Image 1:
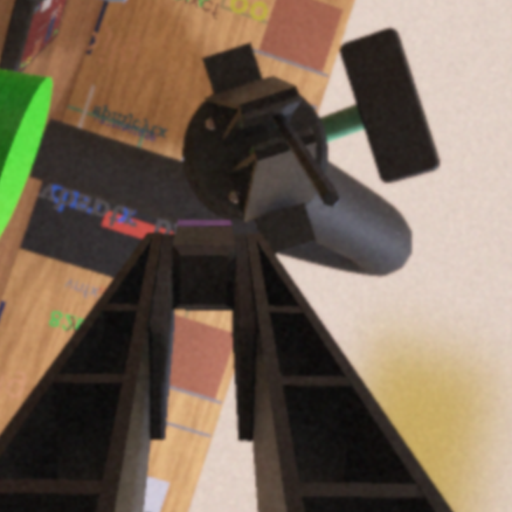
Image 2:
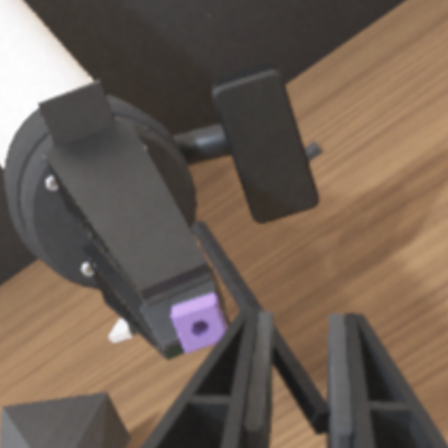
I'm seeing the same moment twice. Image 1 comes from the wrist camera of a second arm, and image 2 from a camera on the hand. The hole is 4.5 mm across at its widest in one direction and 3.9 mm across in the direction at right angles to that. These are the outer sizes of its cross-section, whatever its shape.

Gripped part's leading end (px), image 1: [331, 198]
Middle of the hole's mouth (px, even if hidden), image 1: [204, 247]
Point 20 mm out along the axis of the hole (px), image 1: [204, 227]
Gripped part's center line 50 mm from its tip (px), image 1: [293, 141]
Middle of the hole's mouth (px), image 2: [200, 328]
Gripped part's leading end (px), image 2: [199, 228]
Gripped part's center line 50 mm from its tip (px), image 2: [257, 319]
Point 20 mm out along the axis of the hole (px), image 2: [202, 370]
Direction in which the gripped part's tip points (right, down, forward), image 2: [-0.25, -0.24, 0.94]
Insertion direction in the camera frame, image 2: [-0.09, -0.27, 0.96]
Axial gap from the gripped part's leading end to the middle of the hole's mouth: 8.0 mm
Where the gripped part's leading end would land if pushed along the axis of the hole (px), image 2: [198, 216]
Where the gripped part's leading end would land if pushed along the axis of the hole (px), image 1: [338, 204]
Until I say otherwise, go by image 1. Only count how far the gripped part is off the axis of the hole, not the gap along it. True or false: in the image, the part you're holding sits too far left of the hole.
False
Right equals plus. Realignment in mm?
-24.9 mm
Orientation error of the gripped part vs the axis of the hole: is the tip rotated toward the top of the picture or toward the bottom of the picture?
Down
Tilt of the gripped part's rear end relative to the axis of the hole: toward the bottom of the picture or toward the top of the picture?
Up
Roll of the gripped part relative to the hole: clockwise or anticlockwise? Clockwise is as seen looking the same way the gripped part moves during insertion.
Clockwise
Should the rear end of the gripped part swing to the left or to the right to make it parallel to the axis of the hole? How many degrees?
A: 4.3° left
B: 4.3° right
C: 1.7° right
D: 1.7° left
C
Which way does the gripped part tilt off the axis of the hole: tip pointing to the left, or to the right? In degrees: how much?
Right, 1.7°
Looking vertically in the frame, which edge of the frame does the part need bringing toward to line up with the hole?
The bottom edge
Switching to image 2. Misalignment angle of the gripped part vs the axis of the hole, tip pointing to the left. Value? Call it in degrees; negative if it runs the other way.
9.4
